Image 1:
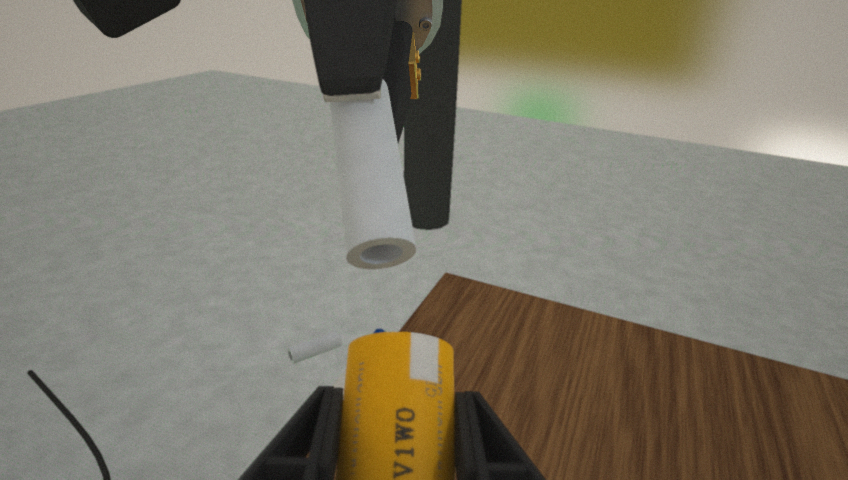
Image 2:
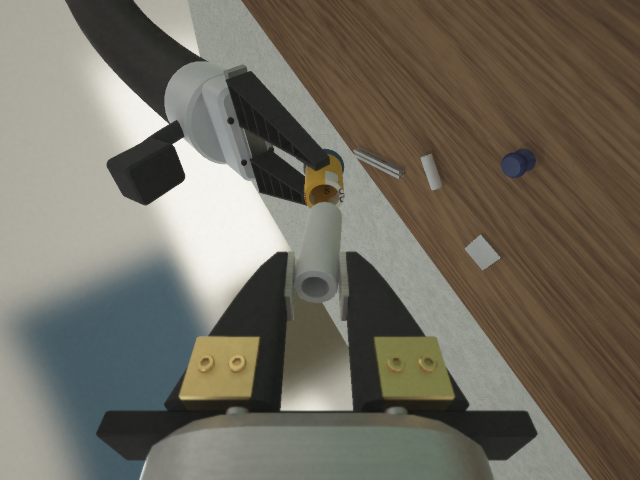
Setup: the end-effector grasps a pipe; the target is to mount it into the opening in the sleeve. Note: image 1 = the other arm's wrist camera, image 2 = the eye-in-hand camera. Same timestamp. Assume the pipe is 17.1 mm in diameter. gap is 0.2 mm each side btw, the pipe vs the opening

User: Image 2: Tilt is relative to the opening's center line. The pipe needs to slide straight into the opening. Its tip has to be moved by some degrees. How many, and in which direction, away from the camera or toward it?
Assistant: 10 degrees, toward the camera.

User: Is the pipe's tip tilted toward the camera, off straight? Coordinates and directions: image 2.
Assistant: No.

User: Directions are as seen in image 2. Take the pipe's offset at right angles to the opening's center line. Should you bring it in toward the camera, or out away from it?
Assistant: Out away from it

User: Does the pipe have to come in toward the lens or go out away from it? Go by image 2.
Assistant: out

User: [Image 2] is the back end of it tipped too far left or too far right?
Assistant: left

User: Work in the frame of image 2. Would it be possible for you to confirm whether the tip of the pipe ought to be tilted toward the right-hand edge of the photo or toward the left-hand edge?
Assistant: It ought to be tilted toward the left-hand edge.
